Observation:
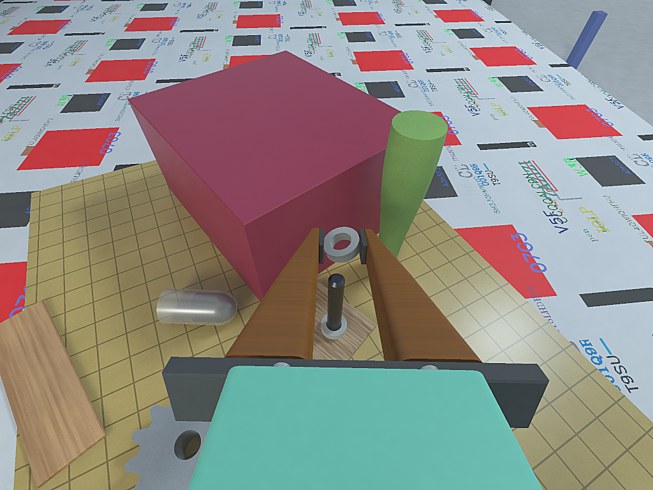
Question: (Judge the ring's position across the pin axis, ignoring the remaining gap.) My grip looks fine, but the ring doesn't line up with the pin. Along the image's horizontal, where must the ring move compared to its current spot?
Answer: To the left of it.
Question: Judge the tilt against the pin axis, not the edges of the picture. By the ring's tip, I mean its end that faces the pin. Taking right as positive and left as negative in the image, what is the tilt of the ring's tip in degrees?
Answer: 15.9°
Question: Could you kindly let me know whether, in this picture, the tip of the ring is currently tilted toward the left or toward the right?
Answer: The tip is tilted toward the right.
